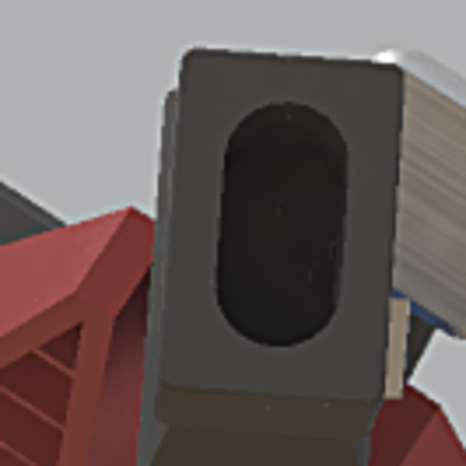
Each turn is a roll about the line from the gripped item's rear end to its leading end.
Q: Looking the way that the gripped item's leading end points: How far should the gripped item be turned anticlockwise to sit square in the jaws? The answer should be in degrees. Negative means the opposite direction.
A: 29
